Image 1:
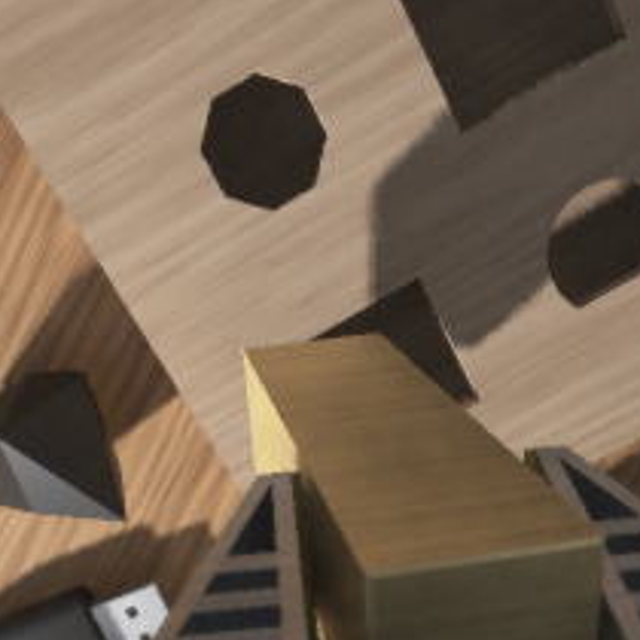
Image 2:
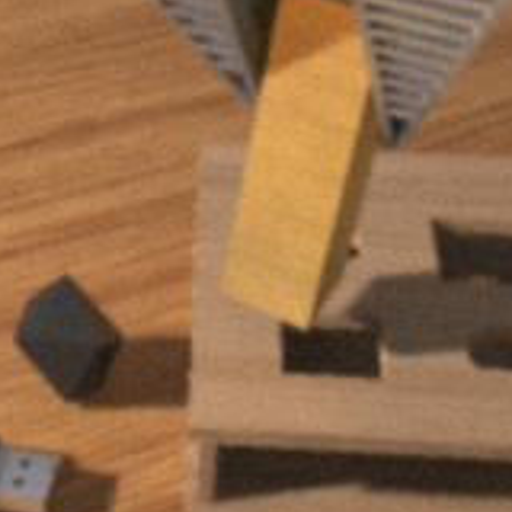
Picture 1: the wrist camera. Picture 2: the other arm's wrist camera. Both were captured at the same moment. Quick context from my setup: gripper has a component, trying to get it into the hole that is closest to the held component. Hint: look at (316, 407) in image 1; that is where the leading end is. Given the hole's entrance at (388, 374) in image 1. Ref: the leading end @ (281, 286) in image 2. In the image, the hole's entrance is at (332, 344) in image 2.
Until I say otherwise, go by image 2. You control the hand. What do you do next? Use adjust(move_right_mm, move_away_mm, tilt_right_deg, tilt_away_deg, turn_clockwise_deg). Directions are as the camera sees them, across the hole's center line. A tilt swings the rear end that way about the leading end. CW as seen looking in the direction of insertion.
adjust(10.4, -2.5, -6, 5, -25)
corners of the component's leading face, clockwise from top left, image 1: (246, 351), (375, 335), (381, 459), (259, 476)
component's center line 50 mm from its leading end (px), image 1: (421, 565)
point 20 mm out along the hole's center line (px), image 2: (342, 257)
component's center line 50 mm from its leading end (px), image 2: (334, 65)
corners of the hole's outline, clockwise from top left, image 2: (279, 310), (379, 316), (387, 379), (281, 373)
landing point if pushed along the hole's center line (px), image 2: (277, 330)
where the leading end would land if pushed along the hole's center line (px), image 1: (312, 389)
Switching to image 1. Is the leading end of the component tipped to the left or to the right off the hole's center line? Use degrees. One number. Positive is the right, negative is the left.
-8
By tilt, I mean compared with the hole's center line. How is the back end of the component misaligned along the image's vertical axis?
Tilted down
